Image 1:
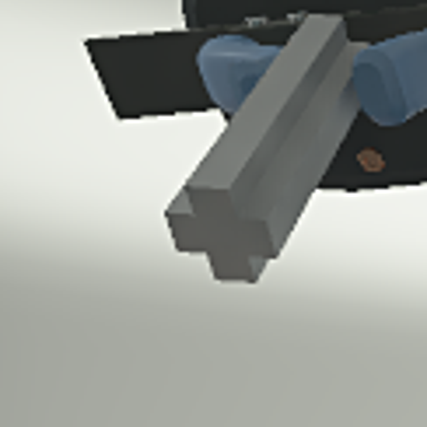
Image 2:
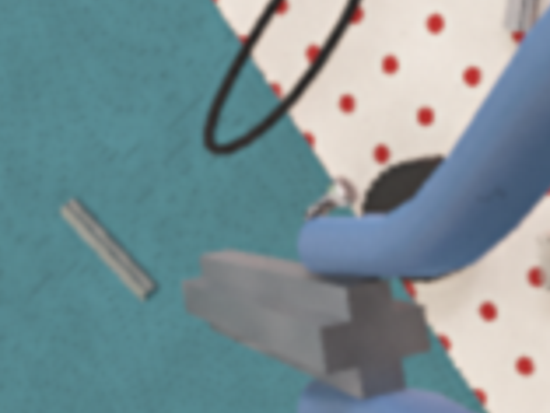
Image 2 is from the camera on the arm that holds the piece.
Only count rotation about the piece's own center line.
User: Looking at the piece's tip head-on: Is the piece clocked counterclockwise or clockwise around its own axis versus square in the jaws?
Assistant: clockwise
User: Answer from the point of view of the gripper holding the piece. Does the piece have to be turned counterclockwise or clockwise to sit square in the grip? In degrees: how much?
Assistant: 10° clockwise
